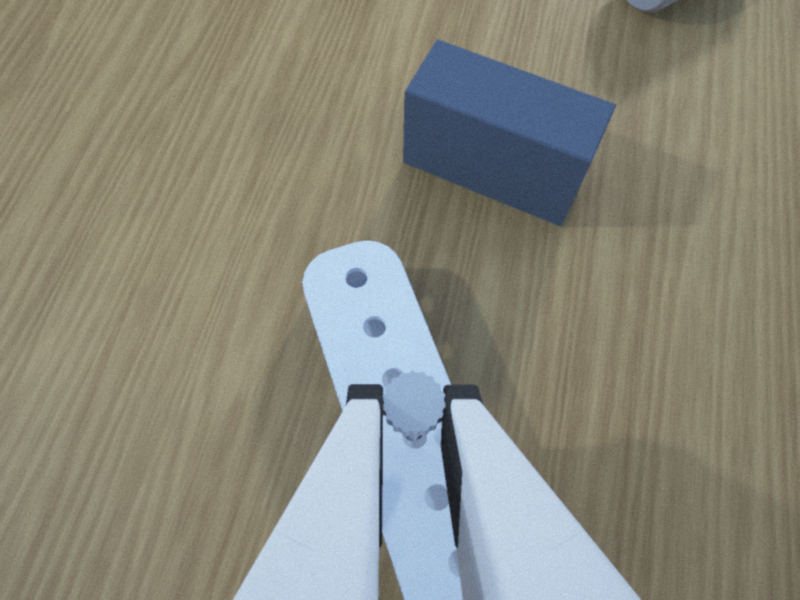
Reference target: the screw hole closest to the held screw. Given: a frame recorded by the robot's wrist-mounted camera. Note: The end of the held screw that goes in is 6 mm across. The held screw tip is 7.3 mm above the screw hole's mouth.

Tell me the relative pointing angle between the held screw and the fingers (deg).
44.1
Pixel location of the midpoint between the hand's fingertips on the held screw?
(412, 417)
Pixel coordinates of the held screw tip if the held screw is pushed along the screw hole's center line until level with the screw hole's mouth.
(412, 436)
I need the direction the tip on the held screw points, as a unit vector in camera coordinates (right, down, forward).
[0.01, 0.41, 0.91]
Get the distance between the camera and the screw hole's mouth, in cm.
18.1 cm
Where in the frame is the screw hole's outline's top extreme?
(414, 423)
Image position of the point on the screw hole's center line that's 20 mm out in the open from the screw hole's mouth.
(417, 419)
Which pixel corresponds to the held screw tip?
(413, 430)
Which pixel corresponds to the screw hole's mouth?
(414, 436)
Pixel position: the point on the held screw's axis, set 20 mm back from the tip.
(413, 412)
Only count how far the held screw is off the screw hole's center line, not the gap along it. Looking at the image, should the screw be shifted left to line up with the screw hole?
No
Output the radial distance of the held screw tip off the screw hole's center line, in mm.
0.7
